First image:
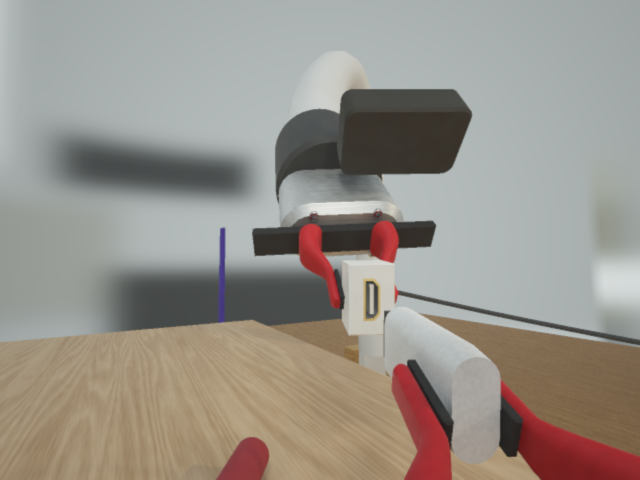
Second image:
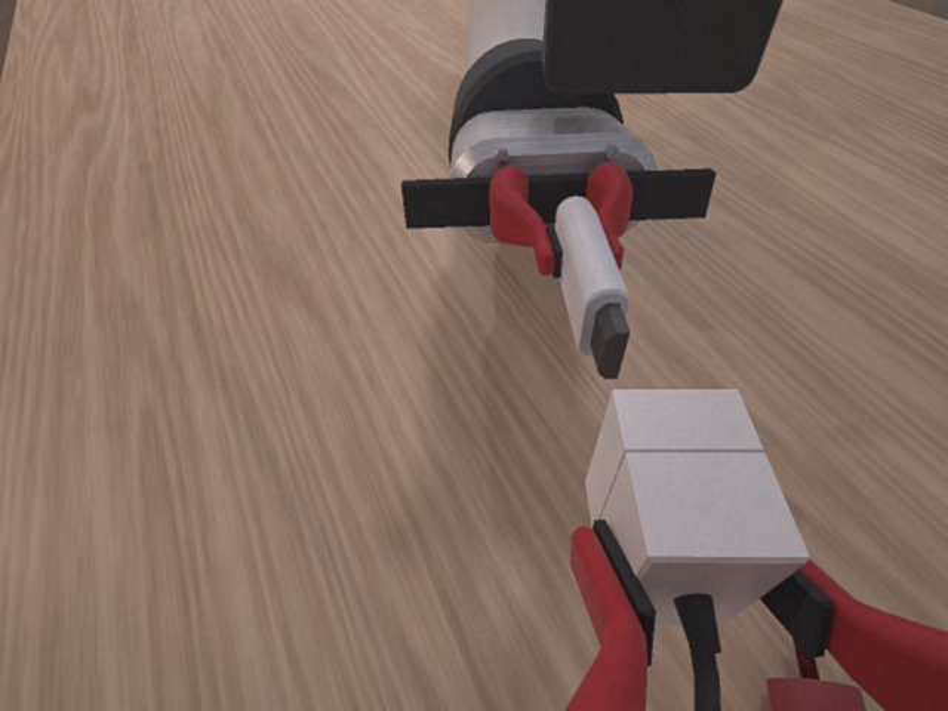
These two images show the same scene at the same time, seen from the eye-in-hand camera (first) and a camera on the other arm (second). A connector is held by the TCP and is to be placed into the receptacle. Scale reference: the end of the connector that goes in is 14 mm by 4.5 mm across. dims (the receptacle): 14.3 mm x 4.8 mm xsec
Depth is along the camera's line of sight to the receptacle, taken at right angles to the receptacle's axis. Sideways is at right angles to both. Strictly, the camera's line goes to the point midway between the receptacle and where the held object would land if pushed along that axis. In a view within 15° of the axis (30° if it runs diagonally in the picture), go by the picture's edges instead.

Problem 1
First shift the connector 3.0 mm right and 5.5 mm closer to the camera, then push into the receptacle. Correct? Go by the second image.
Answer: Not yet. Swing the connector's tail end 4° right, pivoting on its leading end. Then make that move, and push it straight in.
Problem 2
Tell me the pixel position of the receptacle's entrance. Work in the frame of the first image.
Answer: (371, 299)
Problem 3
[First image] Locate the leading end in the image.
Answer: (390, 332)
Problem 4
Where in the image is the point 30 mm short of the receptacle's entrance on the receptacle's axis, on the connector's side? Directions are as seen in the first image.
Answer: (392, 318)
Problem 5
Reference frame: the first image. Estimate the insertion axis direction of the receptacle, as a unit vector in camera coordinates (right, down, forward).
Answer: [-0.05, 0.00, 1.00]
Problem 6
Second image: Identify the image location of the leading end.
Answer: (613, 358)
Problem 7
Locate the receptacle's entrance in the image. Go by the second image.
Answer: (651, 439)
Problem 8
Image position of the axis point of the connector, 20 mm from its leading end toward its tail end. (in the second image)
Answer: (592, 293)
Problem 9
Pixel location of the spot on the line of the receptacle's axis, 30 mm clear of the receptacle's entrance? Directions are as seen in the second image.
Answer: (618, 312)
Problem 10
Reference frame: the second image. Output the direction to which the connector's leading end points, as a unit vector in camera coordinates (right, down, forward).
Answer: [0.05, 0.74, -0.68]
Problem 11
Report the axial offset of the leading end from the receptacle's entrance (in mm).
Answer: 23.1
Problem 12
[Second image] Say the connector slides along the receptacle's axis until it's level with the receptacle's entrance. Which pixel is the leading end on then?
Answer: (636, 459)
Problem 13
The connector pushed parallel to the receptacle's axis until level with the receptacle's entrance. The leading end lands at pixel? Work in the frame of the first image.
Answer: (374, 315)
